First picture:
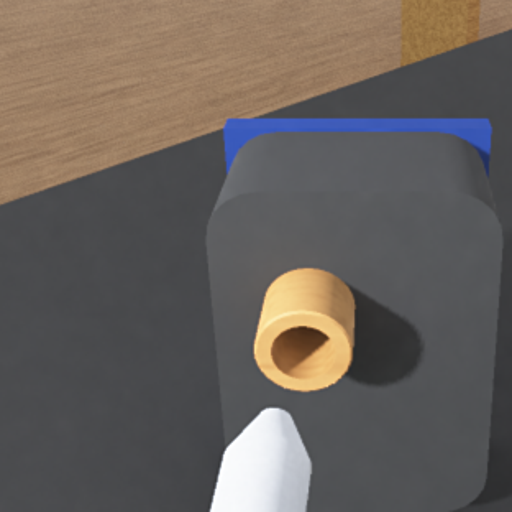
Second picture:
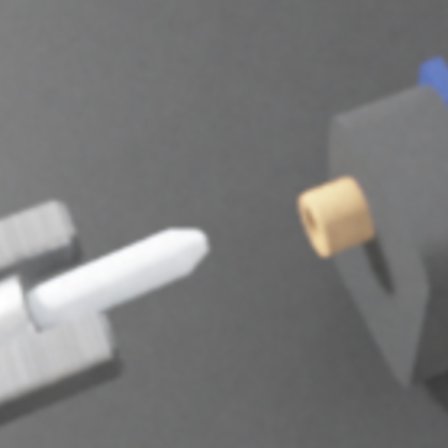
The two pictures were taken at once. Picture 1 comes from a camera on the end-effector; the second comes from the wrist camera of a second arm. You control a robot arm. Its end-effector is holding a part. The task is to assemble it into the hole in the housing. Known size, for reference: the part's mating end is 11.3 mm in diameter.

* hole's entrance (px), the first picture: (303, 353)
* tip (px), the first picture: (275, 419)
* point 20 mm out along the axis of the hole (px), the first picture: (291, 439)
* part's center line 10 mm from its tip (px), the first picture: (263, 487)
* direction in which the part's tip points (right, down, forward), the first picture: [0.04, -0.52, 0.86]
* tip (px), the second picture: (204, 241)
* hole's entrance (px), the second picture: (313, 226)
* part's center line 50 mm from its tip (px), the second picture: (15, 322)
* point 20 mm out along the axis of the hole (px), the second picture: (243, 254)
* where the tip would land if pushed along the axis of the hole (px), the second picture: (312, 199)
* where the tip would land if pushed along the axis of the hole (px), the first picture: (296, 292)
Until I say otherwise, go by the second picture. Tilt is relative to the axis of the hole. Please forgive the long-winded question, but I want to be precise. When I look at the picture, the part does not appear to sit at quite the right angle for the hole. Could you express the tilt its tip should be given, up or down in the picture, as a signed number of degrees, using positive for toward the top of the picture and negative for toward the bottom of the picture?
-2°
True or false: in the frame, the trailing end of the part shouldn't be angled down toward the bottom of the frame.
True
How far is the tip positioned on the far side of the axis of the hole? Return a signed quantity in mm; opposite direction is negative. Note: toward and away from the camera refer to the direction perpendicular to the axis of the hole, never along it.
-11
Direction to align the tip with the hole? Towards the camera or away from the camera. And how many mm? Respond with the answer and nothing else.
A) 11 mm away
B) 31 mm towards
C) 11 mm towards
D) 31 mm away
A
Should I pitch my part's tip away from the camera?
Yes.
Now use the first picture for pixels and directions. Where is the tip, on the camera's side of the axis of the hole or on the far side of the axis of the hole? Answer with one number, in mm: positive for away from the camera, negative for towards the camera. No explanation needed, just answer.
-12
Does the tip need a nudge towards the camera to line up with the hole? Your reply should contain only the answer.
no
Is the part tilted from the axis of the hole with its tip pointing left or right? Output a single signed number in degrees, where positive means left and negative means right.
-1
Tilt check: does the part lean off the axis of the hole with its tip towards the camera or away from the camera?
towards
